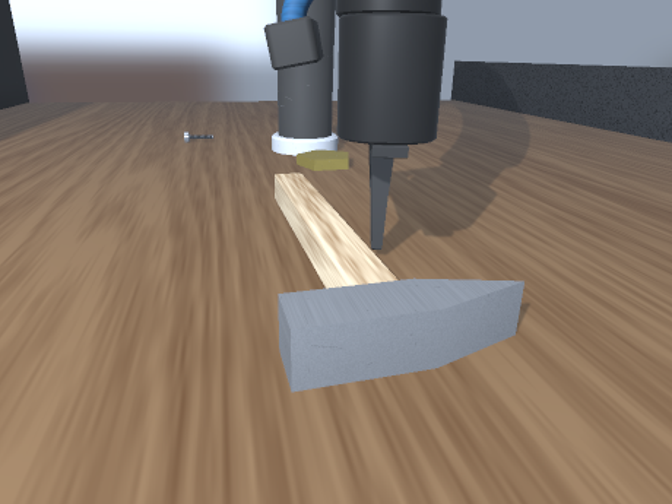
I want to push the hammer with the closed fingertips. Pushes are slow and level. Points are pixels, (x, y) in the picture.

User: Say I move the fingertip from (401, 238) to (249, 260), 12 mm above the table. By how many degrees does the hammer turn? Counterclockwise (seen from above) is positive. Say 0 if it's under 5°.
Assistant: 42
